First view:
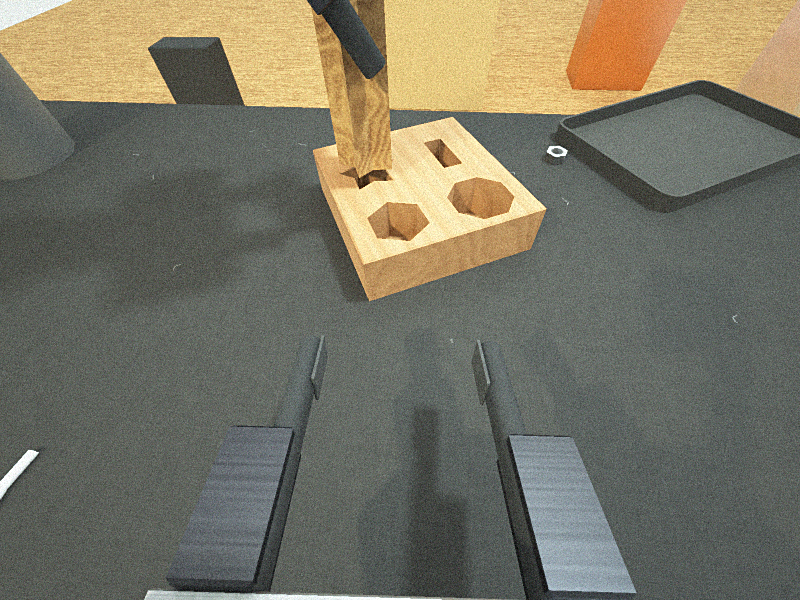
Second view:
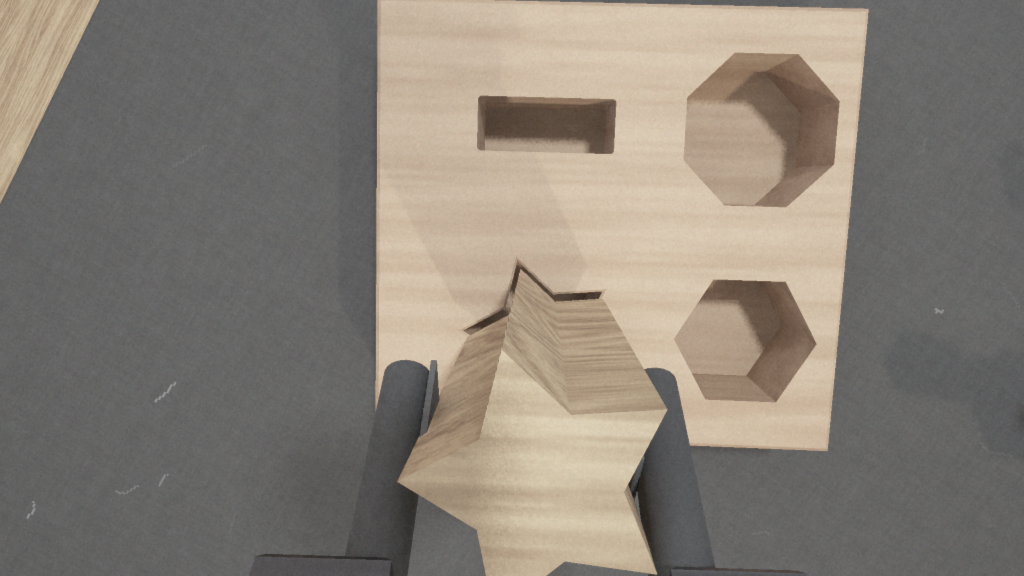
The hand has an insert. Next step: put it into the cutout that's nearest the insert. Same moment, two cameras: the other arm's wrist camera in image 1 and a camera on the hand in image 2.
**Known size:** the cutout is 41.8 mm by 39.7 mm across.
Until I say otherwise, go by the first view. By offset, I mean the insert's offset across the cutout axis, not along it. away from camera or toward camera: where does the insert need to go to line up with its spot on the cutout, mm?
away from camera, 0.7 mm

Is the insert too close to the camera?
Yes.
